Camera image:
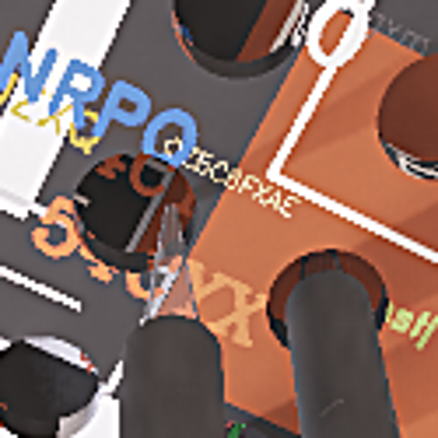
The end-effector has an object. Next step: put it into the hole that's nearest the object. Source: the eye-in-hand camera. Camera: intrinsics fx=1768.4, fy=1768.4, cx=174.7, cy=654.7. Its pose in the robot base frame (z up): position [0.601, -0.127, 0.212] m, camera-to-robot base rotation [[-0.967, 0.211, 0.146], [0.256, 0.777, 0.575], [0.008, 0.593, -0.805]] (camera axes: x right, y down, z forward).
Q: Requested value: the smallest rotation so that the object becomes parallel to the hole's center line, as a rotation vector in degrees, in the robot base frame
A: [4, -1, 0]

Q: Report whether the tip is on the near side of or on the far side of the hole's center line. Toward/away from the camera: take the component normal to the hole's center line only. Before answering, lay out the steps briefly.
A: Tip at [170, 209], hole at [134, 213]
Gap along the axis ≈ 0.2 mm
Pushed straight in, it lands at [170, 208]
Its miss has a component of 5.5 px to the near side
Scale that way ≈ 9.07 px/mm
Offset = 5.5 / 9.07 = 0.6 mm
So: near side

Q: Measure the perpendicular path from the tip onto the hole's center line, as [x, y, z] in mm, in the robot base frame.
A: [3.8, -0.4, 0.0]

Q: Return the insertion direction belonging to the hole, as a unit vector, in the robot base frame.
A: [0.00, 0.00, -1.00]

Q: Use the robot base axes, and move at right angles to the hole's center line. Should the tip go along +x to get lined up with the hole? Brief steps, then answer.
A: Move right ≈ -3.8 mm, along [-0.96, 0.27, 0.00]
Move to the far side ≈ 0.6 mm, along [0.27, 0.96, 0.00]
x: -3.8 × -0.96 + 0.6 × 0.27 = 3.8 mm
So: yes

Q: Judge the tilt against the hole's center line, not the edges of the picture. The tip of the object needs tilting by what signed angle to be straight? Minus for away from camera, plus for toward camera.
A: -4°

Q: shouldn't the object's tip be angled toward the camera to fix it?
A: no

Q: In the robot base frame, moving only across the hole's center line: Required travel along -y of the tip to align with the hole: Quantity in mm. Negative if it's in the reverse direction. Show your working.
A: Move right ≈ -3.8 mm, along [-0.96, 0.27, 0.00]
Move to the far side ≈ 0.6 mm, along [0.27, 0.96, 0.00]
y: -3.8 × 0.27 + 0.6 × 0.96 = -0.5 mm
So: 0.5
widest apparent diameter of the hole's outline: 126 px
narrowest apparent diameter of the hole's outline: 119 px
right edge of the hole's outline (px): [197, 214]
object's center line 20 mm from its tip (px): [171, 304]
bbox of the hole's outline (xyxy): [71, 152, 197, 272]
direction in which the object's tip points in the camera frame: [0.00, -0.65, 0.76]
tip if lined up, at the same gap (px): [134, 214]
